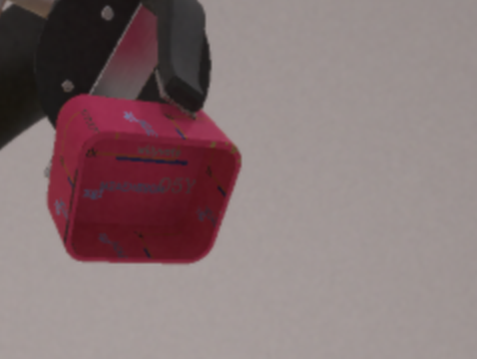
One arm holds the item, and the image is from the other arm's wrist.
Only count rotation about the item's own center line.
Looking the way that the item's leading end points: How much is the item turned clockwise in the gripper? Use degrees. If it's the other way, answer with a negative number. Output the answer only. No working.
21

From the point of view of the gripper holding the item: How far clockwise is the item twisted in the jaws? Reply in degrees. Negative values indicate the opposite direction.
21

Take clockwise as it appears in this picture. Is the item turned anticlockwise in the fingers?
yes

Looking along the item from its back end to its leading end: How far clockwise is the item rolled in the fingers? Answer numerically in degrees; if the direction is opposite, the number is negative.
21
